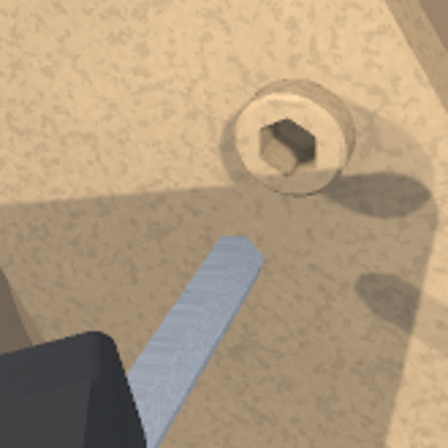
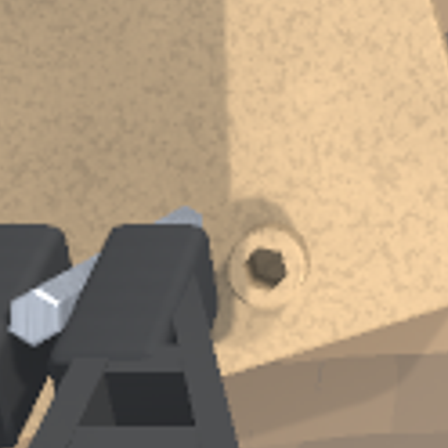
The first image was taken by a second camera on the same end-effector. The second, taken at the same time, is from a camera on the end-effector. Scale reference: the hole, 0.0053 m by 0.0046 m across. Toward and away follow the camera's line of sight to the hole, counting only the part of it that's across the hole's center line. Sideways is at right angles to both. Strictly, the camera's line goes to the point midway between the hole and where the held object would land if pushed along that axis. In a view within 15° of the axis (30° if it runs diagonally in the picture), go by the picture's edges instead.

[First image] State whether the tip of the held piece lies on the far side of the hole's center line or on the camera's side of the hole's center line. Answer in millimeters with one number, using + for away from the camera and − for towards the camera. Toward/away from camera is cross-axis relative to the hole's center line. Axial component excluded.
10
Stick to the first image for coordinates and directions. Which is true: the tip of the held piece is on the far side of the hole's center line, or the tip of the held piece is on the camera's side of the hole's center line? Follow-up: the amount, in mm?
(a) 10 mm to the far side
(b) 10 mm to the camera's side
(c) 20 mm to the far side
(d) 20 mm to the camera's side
a
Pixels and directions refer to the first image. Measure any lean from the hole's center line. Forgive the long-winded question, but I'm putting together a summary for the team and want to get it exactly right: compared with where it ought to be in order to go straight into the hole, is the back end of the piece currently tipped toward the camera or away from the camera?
Away
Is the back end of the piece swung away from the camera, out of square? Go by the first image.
Yes
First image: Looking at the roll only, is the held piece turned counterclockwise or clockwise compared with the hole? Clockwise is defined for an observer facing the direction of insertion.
clockwise
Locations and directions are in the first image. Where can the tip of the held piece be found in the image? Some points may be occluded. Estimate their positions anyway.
x=241, y=254
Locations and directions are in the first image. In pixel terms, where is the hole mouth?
x=287, y=148
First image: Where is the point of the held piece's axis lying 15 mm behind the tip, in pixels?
x=165, y=373
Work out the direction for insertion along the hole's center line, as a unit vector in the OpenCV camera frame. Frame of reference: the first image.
[0.48, -0.34, 0.81]
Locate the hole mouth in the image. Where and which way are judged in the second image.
x=264, y=269
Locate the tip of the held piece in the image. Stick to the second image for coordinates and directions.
x=185, y=225
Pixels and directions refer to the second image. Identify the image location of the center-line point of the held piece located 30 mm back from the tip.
x=79, y=289
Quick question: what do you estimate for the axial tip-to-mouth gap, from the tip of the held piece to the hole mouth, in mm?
2 mm
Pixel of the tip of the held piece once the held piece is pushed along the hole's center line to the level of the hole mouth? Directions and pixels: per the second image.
x=190, y=221
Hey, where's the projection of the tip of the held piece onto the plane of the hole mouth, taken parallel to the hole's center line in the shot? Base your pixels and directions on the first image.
x=248, y=243
